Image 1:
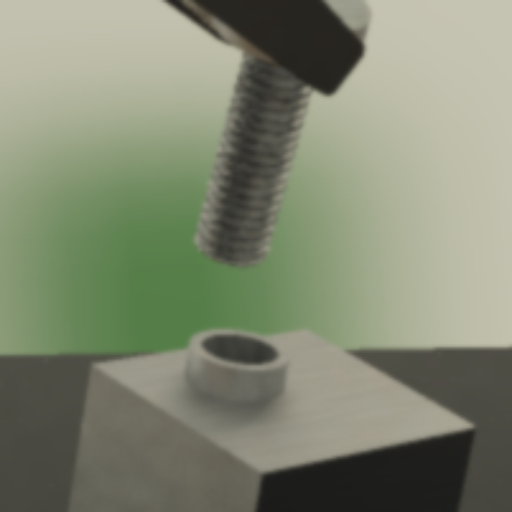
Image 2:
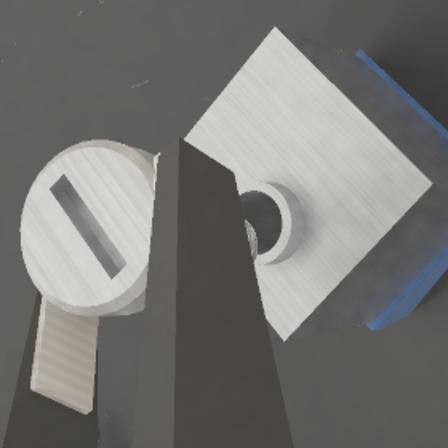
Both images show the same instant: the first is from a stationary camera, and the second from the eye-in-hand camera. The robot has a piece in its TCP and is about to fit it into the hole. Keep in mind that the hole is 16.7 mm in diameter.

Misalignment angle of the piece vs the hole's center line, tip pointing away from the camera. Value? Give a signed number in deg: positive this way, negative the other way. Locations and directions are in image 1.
9
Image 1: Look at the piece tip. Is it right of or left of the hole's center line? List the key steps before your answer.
Tip at (230, 248), hole at (240, 349)
Gap along the axis ≈ 25.1 mm
Pushed straight in, it lands at (211, 357)
Its miss has a component of 26.8 px left
Scale that way ≈ 4.71 px/mm
Offset = 26.8 / 4.71 = 5.7 mm
Final answer: left
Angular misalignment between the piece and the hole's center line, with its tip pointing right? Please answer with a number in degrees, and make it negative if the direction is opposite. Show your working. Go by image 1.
Tip at (230, 248)
30 mm back along its center line: (263, 125)
If it were straight, that would be at (253, 114)
The difference has a component of 11.5 px right
At about 4.92 px/mm, that's 11.5 / 4.92 = 2.3 mm
Its tail end leans asin(2.3 / 30) = 4° that way, so its tip points left
Final answer: -4
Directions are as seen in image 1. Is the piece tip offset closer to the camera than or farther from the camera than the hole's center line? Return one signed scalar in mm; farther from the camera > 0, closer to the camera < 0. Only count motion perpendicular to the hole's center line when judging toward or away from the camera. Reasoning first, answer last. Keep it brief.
Image 1: tip at (230, 248), hole at (240, 349)
Image 2: tip at (227, 246), hole at (254, 222)
Let g be the gap along the axis, d the offset away from image 1's camera, and s the offset to the right in image 1
s ≈ -5.7 mm
In image 1 it looks 20.6 mm out along the axis: 0.93 g + 0.37 d = 20.6
In image 2 it looks 6.2 mm out along the axis: 0.51 g + 0.86 d + 0.02 s = 6.2
Solving: g = 25.2 mm, d = -7.6 mm
Final answer: -7.6
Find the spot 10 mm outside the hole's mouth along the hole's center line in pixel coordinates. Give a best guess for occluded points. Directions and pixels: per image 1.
(247, 306)
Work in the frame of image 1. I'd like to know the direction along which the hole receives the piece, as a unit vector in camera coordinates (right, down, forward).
[-0.21, 0.93, 0.30]
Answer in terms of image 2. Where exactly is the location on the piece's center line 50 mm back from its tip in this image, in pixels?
(119, 230)
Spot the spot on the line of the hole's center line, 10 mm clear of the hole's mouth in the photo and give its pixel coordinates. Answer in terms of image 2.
(233, 222)
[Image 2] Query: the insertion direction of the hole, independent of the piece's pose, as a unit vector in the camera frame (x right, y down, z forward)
[0.58, 0.13, 0.80]
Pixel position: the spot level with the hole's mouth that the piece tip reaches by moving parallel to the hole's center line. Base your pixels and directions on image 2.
(280, 244)
